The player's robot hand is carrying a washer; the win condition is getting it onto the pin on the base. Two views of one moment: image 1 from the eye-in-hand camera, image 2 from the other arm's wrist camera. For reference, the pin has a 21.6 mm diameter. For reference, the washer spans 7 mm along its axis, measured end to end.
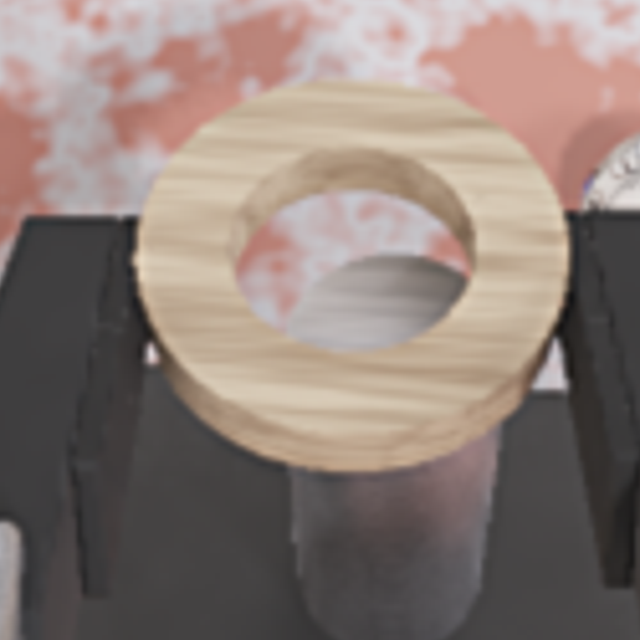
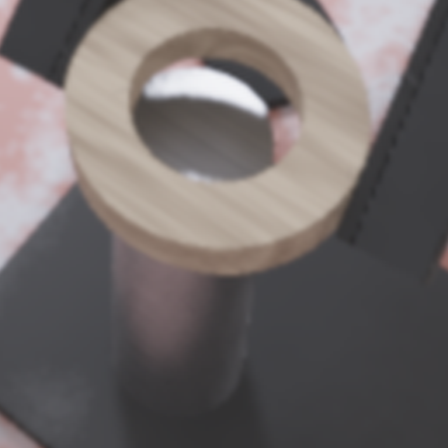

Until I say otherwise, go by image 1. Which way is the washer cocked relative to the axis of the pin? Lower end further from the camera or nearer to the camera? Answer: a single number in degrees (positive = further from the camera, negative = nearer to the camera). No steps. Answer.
-6
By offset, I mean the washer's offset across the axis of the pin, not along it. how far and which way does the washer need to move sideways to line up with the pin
4.1 mm right
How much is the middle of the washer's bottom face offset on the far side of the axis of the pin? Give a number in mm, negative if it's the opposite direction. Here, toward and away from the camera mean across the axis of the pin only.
2.9
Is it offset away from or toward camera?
Away
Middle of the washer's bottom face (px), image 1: [352, 288]
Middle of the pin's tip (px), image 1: [396, 353]
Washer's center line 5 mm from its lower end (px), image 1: [353, 257]
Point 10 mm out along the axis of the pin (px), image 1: [398, 304]
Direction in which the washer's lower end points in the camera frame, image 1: [-0.02, 0.57, 0.82]
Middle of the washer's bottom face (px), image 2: [214, 130]
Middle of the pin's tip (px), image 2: [194, 134]
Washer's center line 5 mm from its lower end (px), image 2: [215, 109]
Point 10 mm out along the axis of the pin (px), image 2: [198, 89]
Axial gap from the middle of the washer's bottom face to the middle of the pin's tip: 7.7 mm
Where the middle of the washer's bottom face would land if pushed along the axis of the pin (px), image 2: [211, 165]
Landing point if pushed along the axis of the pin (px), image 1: [353, 325]
